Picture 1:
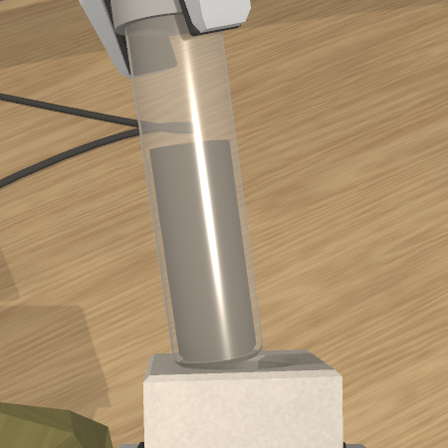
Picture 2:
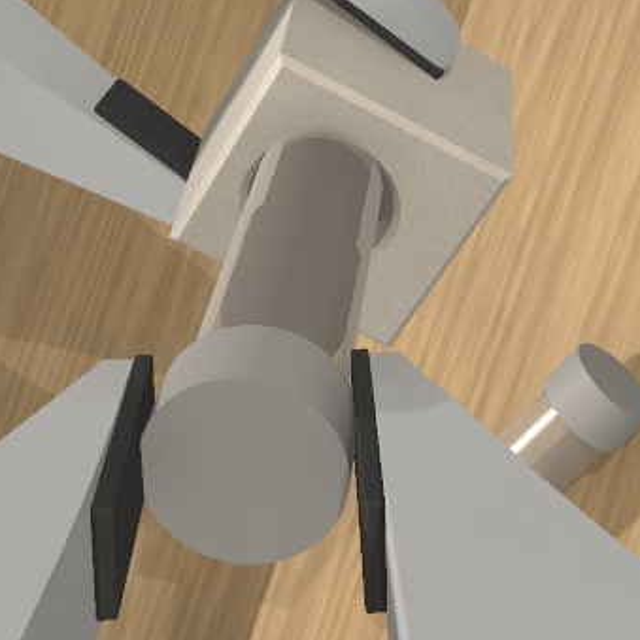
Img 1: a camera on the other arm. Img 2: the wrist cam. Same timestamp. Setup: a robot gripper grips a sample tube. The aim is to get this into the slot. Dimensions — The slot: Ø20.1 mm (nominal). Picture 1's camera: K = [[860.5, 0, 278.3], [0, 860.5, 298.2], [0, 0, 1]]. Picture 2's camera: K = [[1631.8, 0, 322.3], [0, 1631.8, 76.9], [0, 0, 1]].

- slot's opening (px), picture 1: [241, 362]
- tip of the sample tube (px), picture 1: [219, 357]
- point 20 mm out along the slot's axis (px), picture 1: [239, 254]
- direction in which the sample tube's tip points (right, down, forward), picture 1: [0.13, 0.98, 0.13]
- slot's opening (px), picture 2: [319, 207]
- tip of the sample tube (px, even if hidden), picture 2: [320, 182]
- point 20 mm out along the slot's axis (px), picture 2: [303, 292]
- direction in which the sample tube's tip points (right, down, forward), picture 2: [0.10, -0.33, 0.94]
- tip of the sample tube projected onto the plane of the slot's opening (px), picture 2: [321, 177]
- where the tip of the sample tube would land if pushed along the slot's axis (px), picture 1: [219, 364]

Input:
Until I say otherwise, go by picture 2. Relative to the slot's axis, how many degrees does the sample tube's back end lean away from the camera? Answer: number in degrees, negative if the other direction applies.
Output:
-8

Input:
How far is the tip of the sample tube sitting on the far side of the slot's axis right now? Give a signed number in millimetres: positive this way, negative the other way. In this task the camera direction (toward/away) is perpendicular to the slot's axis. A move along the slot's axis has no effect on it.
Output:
-4.7

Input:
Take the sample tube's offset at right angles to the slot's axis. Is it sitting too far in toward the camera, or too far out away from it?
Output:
Too far in toward the camera

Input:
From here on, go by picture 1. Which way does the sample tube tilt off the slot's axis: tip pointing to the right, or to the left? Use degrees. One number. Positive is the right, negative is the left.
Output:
7
